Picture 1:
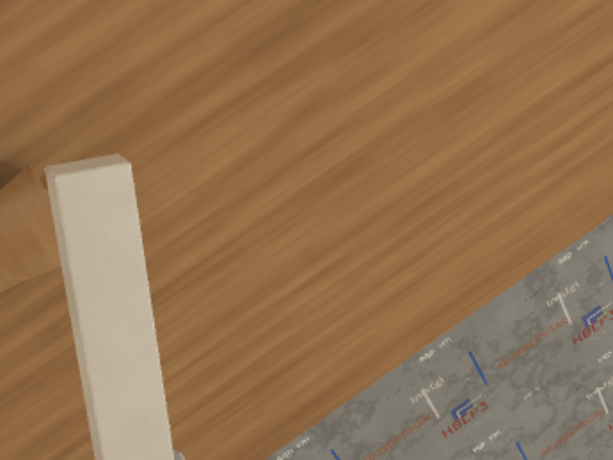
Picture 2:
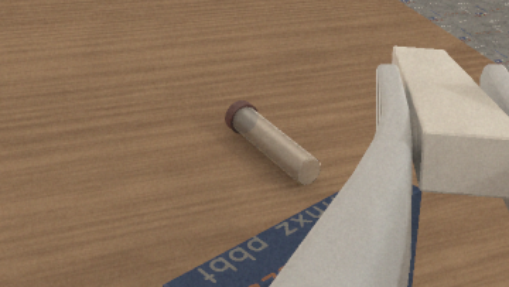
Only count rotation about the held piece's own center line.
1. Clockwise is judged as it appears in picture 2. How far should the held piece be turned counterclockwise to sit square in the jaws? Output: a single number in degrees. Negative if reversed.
4.3
